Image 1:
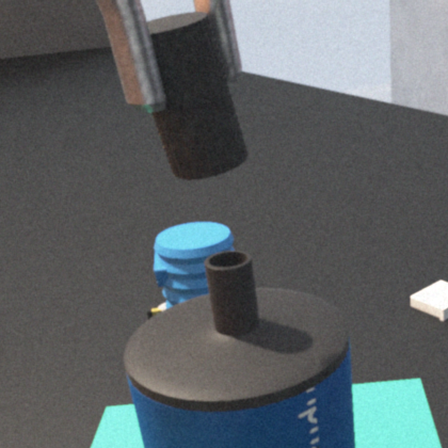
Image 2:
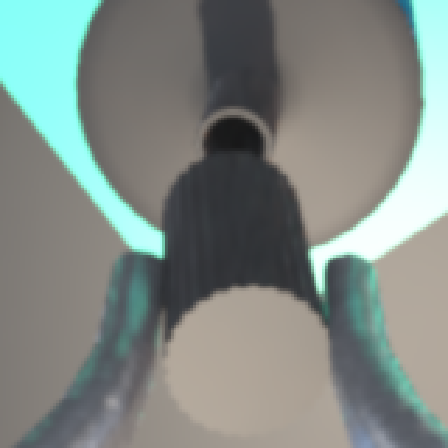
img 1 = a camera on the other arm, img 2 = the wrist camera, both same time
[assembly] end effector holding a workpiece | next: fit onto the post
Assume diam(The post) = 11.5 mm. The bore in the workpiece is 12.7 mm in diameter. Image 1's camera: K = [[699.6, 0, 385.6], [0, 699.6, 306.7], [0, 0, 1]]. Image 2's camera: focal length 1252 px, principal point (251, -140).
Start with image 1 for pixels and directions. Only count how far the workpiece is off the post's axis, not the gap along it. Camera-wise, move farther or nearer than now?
Farther
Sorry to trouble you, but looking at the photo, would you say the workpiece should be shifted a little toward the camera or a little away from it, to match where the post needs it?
away
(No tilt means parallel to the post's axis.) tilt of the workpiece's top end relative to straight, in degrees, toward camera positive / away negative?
+4°
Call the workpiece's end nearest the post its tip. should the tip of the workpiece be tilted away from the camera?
no
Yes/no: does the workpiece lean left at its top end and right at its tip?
yes
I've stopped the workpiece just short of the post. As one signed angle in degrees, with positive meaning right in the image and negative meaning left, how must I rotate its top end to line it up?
9°
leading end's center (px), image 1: (210, 163)
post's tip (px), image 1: (228, 259)
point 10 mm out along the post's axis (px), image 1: (222, 220)
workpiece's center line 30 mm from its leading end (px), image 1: (166, 24)
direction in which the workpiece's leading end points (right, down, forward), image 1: [0.16, 0.82, 0.55]
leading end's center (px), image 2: (231, 214)
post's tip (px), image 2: (234, 145)
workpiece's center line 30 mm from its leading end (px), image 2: (248, 361)
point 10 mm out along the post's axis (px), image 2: (226, 173)
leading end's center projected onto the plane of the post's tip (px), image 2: (248, 140)
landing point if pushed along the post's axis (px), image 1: (225, 263)
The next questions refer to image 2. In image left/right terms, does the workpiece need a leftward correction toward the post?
Yes
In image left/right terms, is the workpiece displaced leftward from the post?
No
